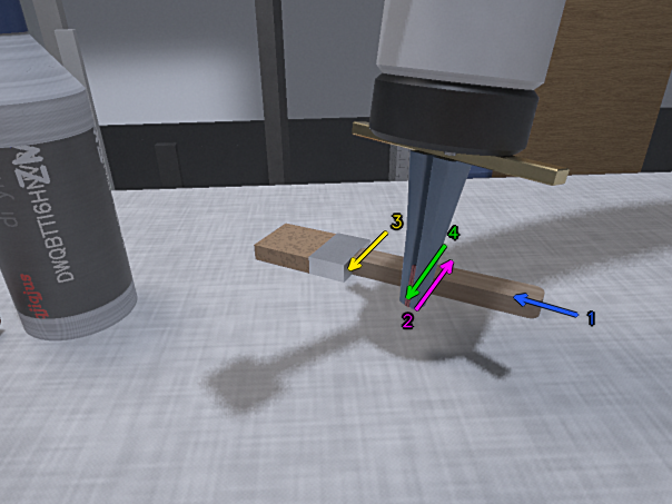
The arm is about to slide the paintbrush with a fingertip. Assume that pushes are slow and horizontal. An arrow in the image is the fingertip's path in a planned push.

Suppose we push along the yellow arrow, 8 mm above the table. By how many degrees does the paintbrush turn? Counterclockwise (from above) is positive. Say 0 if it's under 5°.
20
